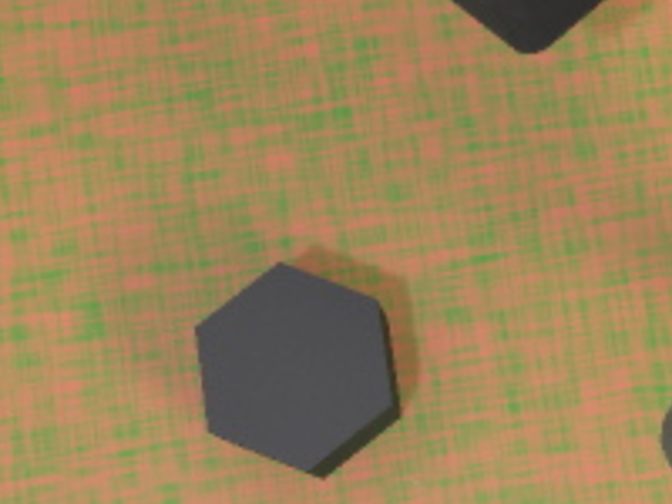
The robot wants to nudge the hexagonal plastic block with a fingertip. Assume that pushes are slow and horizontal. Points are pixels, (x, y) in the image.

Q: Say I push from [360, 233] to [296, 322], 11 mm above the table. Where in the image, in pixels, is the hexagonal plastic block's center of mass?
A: [301, 373]

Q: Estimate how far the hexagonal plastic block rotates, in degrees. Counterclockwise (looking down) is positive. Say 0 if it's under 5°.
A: 29
